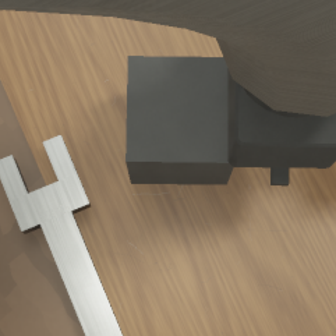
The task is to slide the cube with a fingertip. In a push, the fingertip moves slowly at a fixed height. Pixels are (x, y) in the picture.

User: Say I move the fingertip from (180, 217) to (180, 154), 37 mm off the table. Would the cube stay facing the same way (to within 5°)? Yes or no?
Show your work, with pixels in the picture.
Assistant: In the picture, it goes mostly up.
The center of mass is at (180, 124).
The push's line passes through the center of mass.
Pushing up, through the center of mass, slides it with almost no turn.
Answer: Yes
